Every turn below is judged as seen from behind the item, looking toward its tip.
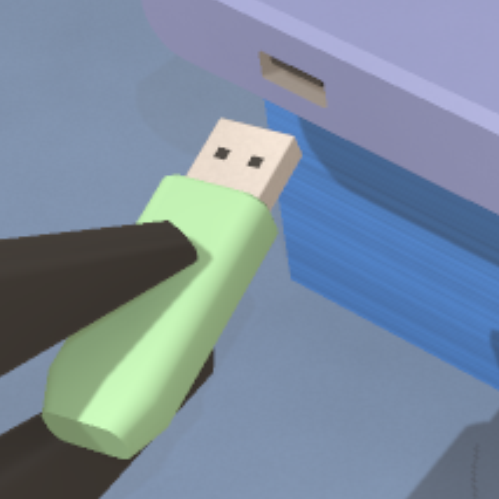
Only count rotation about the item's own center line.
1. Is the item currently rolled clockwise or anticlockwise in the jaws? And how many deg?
2° anticlockwise
